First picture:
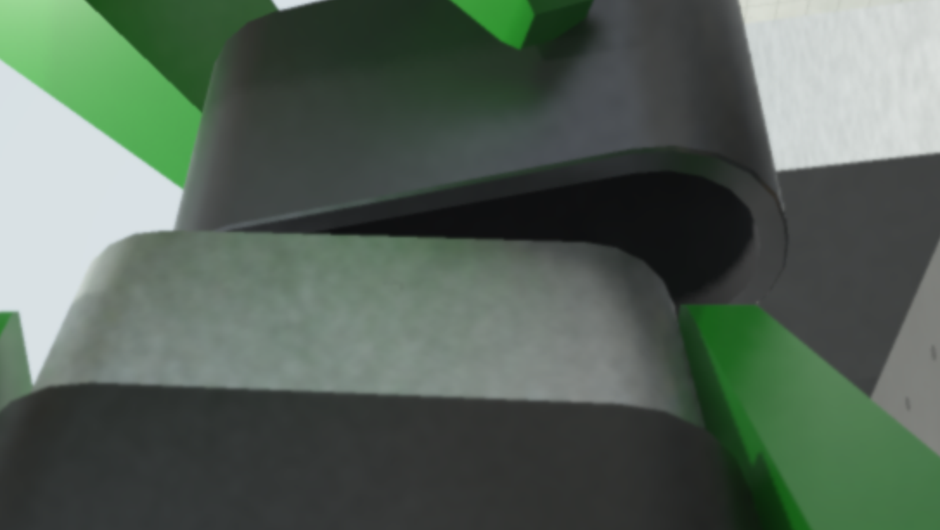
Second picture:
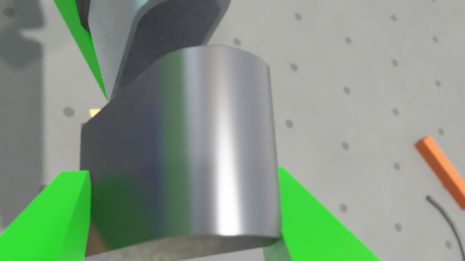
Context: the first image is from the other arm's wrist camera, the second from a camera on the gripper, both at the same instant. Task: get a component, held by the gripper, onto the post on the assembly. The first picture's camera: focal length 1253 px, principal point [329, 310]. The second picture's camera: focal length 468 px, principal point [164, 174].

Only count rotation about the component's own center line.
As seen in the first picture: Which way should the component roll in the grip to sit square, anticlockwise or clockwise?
clockwise
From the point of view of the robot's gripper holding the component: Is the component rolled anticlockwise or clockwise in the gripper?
clockwise
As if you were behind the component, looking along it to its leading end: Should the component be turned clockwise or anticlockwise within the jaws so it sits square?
anticlockwise
